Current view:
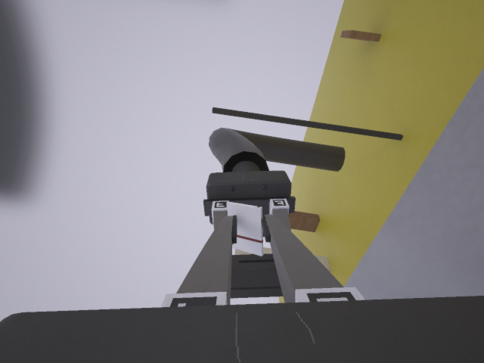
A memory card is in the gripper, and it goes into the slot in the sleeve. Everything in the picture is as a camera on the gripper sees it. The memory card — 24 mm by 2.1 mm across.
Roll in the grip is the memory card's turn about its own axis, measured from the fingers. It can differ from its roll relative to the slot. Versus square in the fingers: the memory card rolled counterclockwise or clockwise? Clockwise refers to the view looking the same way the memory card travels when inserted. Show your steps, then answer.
Across its leading end, its midline runs from (230, 246) to (262, 255)
Square in the fingers, that would run from (227, 251) to (264, 250)
So it's rolled about 32° clockwise
=> Clockwise

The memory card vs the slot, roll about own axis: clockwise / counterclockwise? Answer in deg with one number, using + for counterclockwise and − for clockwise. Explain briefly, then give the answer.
Across its leading end, its midline runs from (230, 246) to (262, 255)
Matched to the slot, that would run from (227, 251) to (264, 250)
So it's rolled about 32° clockwise
=> -32

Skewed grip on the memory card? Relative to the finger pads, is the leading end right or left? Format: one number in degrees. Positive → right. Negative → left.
1

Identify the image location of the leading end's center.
(245, 251)

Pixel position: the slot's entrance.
(257, 261)

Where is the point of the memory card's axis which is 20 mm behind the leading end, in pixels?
(244, 222)

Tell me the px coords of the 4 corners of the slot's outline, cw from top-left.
(238, 260), (275, 259), (275, 261), (238, 262)

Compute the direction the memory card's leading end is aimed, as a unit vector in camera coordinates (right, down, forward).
[0.05, 0.97, 0.25]

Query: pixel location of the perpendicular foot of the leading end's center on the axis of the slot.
(256, 249)

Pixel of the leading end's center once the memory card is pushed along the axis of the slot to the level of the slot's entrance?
(246, 262)

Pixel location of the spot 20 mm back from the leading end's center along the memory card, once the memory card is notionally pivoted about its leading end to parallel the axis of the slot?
(245, 223)
